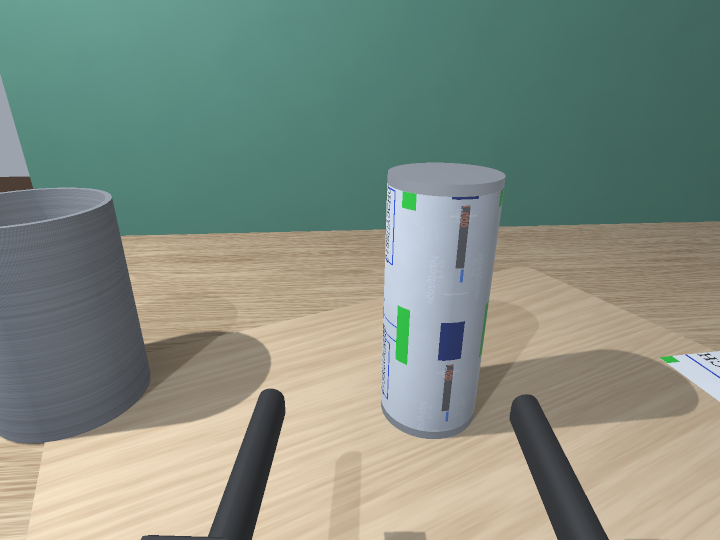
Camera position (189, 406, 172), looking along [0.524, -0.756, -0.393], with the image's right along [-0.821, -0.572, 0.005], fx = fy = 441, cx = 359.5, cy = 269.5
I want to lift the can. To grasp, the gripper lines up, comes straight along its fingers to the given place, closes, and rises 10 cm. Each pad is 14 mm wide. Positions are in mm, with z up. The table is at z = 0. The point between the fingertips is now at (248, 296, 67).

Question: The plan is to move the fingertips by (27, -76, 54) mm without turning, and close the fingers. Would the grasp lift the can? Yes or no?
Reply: Yes

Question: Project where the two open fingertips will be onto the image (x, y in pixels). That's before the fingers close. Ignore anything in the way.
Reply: (349, 200) and (520, 202)

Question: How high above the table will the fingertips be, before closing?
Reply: 121 mm

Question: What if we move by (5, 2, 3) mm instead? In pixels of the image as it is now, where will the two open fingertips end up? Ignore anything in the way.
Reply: (270, 395) and (495, 401)

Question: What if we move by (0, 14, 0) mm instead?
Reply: (256, 428) and (497, 434)

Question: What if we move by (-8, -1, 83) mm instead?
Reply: (292, 169) and (586, 172)

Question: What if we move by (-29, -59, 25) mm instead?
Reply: (438, 300) and (640, 304)

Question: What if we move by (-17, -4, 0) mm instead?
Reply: (329, 418) and (564, 423)

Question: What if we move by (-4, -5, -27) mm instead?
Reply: (306, 458) and (515, 464)

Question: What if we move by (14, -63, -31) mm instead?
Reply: (356, 374) and (514, 377)

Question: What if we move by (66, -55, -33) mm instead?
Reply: (271, 351) and (413, 354)
